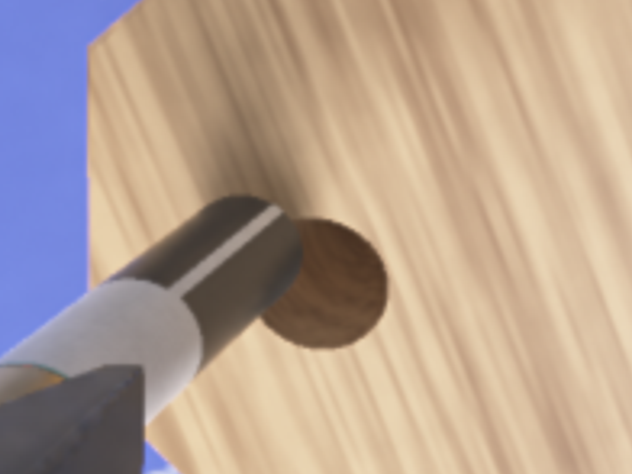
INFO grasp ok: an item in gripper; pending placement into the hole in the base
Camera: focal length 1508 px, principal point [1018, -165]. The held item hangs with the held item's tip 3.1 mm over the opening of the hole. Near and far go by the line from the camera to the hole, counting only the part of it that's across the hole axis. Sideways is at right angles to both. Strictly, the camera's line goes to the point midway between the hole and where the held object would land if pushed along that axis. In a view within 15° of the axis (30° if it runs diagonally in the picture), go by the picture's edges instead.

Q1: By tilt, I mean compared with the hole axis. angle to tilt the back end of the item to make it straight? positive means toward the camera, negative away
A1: -3°

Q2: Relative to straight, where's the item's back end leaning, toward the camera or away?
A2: It's leaning toward the camera.

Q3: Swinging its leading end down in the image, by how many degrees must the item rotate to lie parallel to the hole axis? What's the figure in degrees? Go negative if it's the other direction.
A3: -1

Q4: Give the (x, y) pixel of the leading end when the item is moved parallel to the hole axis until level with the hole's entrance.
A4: [262, 234]

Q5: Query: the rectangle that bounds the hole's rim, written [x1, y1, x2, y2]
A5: [246, 217, 389, 349]

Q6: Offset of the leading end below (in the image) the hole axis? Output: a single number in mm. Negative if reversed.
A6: -6.8

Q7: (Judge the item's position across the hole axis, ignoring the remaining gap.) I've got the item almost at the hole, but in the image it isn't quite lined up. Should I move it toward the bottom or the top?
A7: bottom

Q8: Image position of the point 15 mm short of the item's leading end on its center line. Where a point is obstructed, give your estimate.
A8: [155, 325]

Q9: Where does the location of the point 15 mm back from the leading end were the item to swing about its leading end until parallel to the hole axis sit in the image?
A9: [151, 332]

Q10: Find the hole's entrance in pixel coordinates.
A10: [317, 284]

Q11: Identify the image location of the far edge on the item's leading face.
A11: [206, 286]

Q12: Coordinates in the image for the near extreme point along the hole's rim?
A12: [366, 238]
